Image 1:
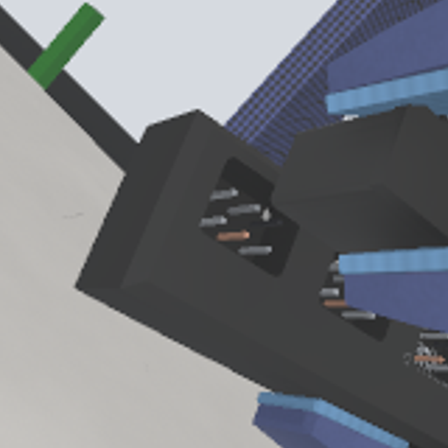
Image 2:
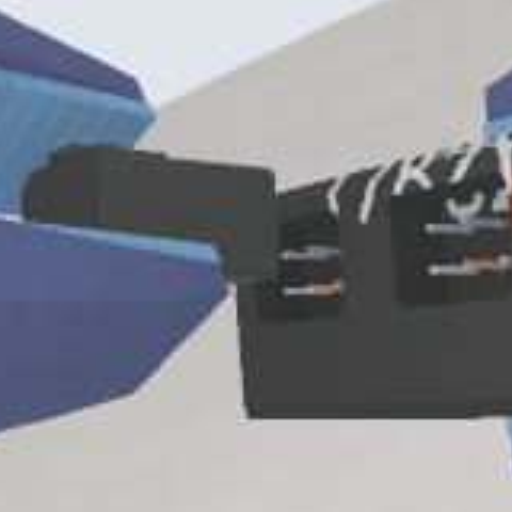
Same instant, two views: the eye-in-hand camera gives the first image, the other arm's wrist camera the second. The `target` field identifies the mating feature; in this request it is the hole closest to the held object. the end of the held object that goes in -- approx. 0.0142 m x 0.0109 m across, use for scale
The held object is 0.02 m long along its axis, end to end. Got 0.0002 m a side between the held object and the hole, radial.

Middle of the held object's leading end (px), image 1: (321, 194)
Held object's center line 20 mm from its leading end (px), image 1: (440, 176)
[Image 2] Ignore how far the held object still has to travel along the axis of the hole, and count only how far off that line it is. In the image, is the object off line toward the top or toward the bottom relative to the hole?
Toward the top
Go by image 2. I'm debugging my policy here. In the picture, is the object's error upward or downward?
Upward
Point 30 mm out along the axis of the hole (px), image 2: (49, 269)
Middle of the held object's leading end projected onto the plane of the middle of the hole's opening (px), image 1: (275, 200)
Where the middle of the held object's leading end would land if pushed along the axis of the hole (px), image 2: (305, 233)
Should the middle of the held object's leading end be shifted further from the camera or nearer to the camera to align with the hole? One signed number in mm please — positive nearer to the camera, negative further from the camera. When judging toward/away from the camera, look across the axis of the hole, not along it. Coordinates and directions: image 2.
-1.4
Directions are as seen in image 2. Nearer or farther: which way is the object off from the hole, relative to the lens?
Nearer
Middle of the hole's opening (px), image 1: (255, 217)
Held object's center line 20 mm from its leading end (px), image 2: (59, 223)
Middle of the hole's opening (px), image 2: (295, 269)
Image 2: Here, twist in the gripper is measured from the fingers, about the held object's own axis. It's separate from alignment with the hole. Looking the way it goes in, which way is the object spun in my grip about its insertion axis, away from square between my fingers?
Clockwise
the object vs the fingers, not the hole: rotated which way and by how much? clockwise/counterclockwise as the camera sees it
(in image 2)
clockwise, 32°
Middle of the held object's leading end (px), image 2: (235, 231)
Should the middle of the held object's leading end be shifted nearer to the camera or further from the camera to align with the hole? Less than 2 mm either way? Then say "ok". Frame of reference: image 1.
Nearer
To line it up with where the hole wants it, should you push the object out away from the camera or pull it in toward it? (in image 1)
Pull in
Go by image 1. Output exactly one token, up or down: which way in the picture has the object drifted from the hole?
up
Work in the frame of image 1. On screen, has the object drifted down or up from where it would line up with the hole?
Up
